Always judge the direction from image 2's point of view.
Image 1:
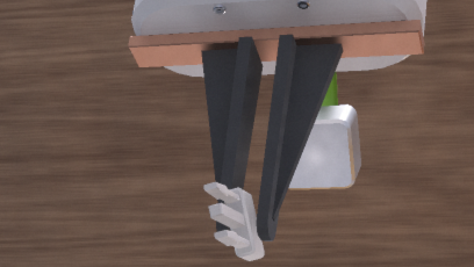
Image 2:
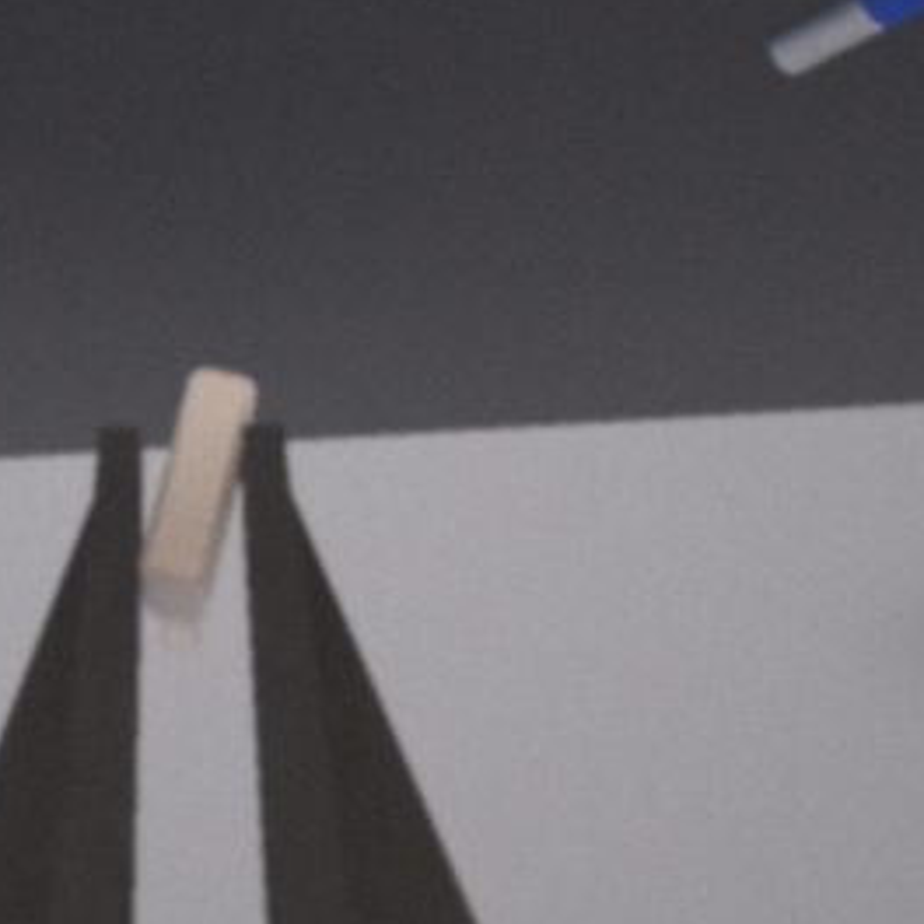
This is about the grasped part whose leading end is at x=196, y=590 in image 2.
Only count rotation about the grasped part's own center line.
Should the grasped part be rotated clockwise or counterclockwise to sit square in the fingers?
counterclockwise

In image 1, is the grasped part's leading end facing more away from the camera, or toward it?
toward

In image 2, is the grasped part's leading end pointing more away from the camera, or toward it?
away
